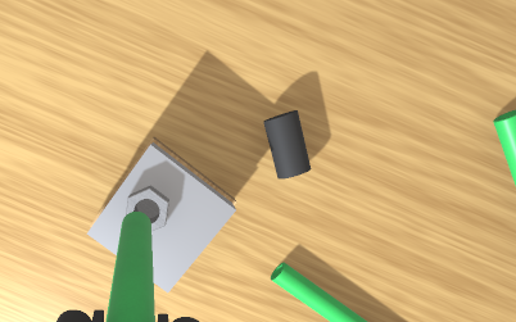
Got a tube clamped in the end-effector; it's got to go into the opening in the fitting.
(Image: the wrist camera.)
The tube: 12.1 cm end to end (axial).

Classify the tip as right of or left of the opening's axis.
left
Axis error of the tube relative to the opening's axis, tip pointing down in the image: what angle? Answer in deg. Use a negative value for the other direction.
-4
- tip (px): (136, 225)
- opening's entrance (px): (146, 211)
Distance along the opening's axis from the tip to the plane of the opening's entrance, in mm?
Unclear when looking along the axis: probably 17 to 42 mm. A side view would settle it.
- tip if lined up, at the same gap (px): (140, 227)
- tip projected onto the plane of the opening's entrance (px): (143, 210)
